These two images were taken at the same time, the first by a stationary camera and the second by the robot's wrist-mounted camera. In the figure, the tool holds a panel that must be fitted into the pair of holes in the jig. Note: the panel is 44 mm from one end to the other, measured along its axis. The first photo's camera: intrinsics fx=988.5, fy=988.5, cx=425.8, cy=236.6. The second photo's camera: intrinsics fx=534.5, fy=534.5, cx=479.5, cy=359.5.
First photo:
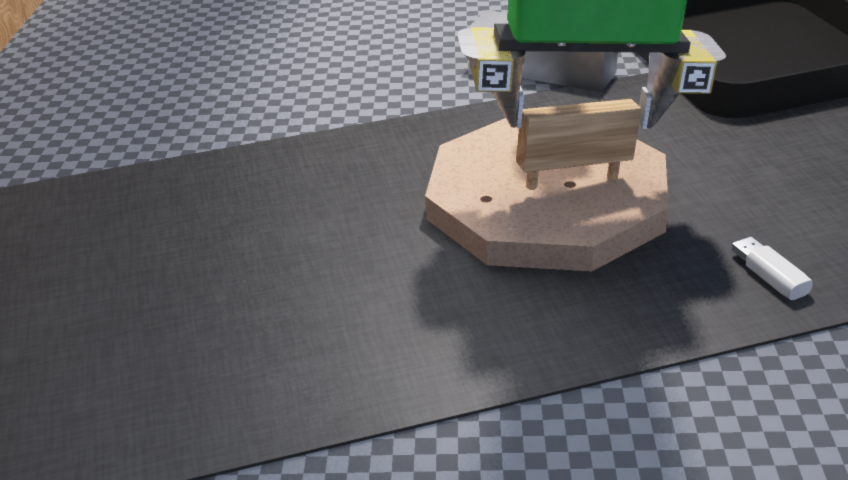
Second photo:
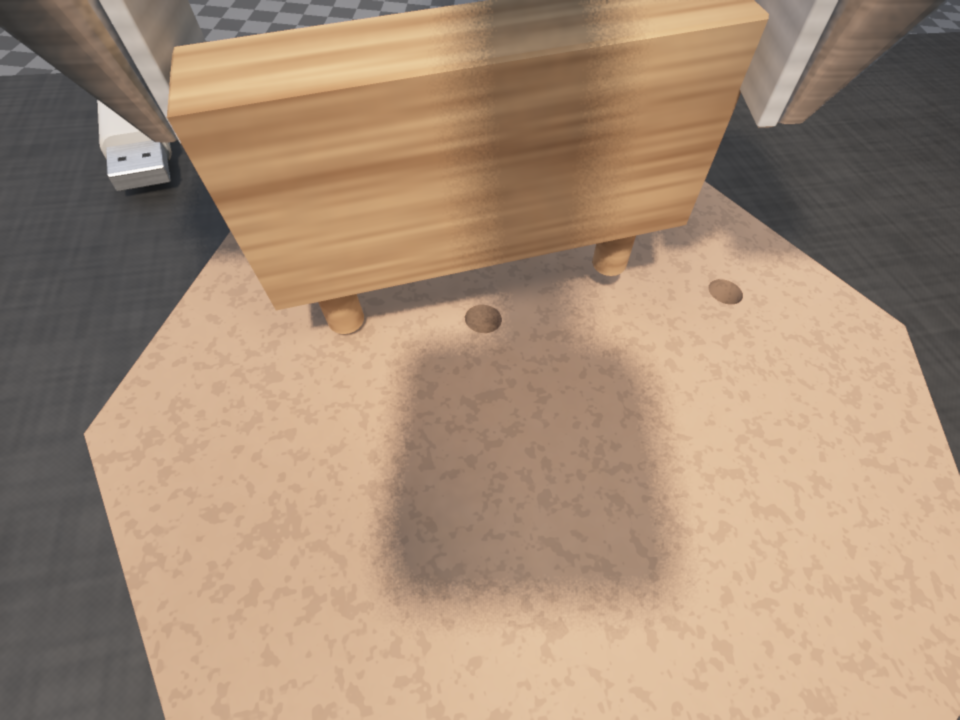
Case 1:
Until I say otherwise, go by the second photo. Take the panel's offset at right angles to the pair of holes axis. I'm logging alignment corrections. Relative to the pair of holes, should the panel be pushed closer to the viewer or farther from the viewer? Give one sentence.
It should be pushed farther from the viewer.
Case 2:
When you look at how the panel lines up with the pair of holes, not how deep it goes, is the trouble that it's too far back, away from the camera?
No
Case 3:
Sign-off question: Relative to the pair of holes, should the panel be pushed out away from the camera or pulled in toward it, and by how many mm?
Out away from the camera, 7.1 mm
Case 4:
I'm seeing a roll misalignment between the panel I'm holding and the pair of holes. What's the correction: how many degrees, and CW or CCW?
3.3° CW
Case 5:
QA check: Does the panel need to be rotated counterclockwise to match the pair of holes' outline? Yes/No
No
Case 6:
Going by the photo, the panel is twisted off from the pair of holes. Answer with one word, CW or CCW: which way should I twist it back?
CW
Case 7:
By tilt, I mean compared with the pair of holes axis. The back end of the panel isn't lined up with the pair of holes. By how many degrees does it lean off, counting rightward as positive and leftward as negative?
-3.7°
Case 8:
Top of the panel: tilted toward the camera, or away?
Toward
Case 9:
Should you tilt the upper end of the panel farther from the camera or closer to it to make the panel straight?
farther
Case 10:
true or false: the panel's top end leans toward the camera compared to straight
true
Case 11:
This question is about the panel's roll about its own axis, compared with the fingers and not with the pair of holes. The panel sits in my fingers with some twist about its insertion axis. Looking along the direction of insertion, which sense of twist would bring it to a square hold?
Clockwise
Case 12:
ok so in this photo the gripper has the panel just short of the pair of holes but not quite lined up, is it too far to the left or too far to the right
too far to the left
